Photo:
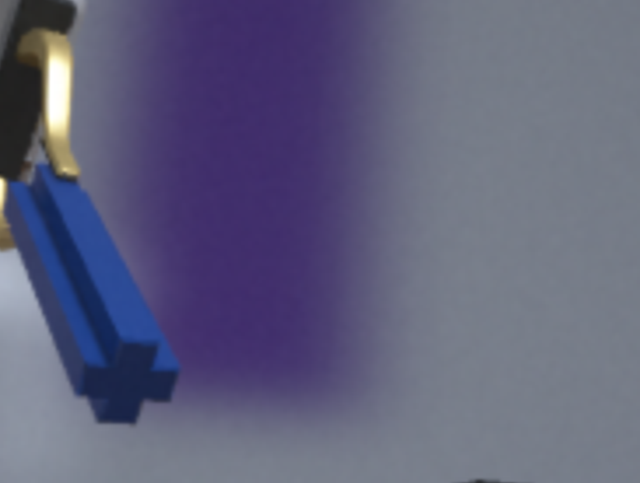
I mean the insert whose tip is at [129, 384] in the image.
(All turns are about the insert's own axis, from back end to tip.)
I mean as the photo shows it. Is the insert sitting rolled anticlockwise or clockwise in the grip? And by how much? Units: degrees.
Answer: anticlockwise, 6.8°
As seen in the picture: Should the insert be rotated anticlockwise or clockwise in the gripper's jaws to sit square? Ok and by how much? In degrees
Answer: clockwise, 6.8°
